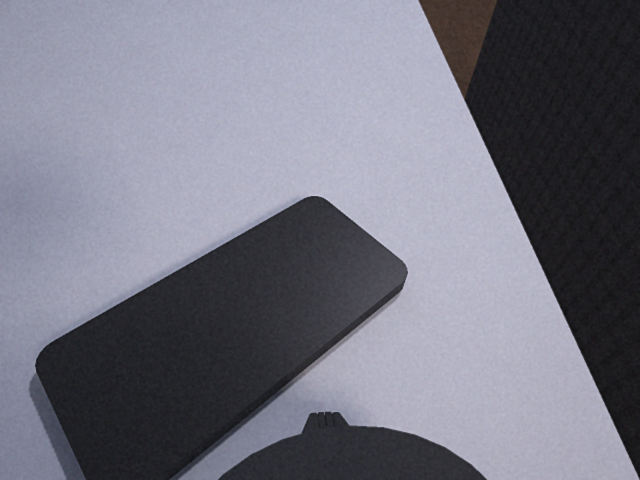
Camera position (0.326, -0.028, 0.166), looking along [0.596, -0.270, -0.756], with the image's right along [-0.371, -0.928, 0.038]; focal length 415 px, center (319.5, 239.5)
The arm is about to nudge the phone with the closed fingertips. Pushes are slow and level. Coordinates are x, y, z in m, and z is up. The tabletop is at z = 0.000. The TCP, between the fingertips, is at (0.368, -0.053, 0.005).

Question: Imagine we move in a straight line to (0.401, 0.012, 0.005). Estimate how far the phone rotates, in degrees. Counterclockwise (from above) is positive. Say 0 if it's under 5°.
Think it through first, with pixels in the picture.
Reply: The push goes from (324, 426) to (130, 405).
In the picture, it goes mostly left.
The center of mass is at (241, 314).
The push's line passes below the center of mass.
Pushing left, below the center of mass, turns it clockwise.
Answer: -22
